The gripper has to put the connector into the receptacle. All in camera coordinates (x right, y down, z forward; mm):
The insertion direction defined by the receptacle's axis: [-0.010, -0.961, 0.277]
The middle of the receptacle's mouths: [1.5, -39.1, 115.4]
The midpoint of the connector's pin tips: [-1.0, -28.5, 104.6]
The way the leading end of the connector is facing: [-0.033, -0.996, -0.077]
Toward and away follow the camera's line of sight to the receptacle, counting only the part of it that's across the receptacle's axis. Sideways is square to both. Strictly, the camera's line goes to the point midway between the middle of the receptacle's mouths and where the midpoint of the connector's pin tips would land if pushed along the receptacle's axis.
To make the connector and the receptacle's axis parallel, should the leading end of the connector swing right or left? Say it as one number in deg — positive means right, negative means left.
1
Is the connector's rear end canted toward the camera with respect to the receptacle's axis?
no
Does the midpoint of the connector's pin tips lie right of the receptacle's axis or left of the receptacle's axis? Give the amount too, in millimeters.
left, 2.6 mm
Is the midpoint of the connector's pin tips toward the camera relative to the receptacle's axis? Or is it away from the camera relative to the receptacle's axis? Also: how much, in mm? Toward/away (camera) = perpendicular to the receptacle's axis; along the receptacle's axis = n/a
toward, 7.4 mm
